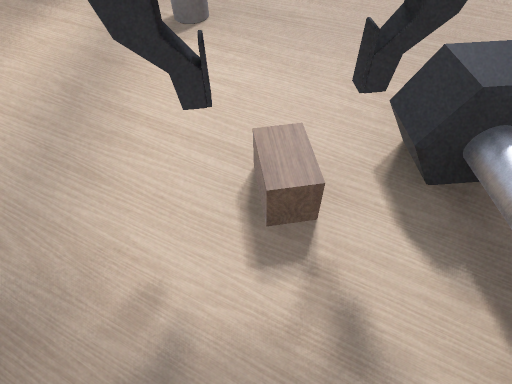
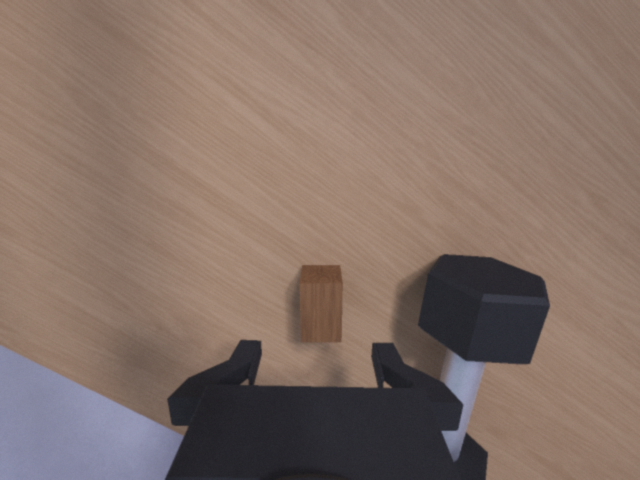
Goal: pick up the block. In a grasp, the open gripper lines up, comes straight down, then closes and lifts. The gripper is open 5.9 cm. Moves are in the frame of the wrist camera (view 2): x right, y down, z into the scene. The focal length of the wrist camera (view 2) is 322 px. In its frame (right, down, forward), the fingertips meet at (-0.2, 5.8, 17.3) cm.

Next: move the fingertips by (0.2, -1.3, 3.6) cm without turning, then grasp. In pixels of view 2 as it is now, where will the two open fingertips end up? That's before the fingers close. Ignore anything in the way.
(274, 308) and (365, 310)

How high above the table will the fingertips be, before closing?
2.4 cm

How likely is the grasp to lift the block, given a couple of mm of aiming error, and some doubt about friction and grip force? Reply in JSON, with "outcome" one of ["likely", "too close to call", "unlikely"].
{"outcome": "likely"}

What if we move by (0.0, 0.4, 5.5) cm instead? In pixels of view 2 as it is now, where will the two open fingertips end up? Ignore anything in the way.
(275, 327) and (359, 328)

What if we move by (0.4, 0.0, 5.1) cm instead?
(280, 323) and (365, 324)
